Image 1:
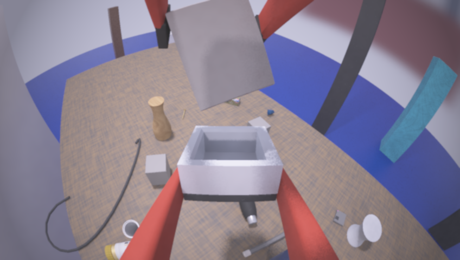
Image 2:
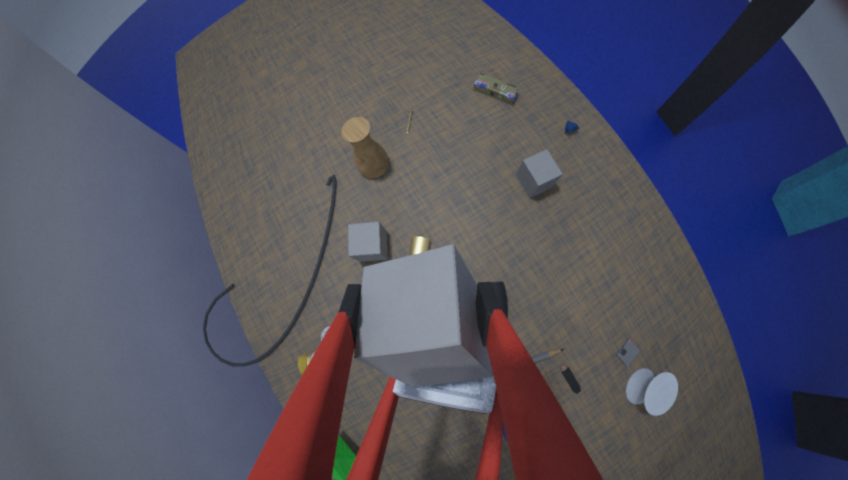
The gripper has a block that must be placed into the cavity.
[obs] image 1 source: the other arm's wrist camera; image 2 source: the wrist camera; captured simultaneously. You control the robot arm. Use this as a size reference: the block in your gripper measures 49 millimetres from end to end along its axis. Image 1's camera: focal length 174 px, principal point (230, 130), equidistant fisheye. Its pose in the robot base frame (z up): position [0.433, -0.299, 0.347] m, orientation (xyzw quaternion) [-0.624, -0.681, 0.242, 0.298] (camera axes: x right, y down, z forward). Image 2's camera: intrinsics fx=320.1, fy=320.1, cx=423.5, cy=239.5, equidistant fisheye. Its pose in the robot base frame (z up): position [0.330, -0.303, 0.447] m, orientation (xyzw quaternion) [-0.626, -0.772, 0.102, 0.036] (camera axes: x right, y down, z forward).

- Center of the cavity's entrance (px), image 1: (230, 141)
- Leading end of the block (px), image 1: (230, 92)
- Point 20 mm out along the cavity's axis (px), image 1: (230, 112)
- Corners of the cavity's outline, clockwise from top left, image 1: (203, 129), (257, 129), (267, 158), (193, 157)
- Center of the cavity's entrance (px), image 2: (452, 355)
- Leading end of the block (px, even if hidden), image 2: (449, 343)
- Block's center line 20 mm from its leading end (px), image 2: (434, 329)
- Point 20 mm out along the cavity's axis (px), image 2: (451, 346)
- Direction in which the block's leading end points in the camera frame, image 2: [0.39, 0.57, 0.72]
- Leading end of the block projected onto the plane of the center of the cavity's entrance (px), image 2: (450, 359)
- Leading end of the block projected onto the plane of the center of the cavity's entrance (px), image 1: (229, 143)
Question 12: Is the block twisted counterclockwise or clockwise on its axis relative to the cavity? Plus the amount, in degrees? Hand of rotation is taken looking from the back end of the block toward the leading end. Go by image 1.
14° counterclockwise
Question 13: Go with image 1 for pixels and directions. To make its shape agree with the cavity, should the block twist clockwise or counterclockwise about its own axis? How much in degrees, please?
14° clockwise
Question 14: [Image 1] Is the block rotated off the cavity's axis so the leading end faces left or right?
Right
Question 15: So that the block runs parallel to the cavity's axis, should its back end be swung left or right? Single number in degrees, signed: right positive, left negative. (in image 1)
+18
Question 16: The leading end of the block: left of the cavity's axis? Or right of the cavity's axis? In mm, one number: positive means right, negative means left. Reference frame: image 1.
-0.3
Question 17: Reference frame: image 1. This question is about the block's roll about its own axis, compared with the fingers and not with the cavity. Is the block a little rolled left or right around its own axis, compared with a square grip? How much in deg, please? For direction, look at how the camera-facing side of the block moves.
1° left
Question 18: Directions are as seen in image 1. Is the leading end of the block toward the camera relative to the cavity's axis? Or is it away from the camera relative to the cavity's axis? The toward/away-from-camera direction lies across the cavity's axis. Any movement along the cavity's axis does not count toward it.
Toward
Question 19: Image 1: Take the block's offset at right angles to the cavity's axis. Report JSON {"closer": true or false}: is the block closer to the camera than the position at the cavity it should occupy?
{"closer": true}
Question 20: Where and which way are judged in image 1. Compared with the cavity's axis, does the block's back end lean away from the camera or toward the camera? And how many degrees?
1° toward
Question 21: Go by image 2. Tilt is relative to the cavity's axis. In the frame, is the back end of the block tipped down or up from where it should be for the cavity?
up
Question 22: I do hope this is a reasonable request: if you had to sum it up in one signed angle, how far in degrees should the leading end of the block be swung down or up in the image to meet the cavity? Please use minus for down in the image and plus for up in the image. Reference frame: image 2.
+3°
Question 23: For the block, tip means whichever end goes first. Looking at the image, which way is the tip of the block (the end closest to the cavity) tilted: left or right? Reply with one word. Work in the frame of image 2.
right
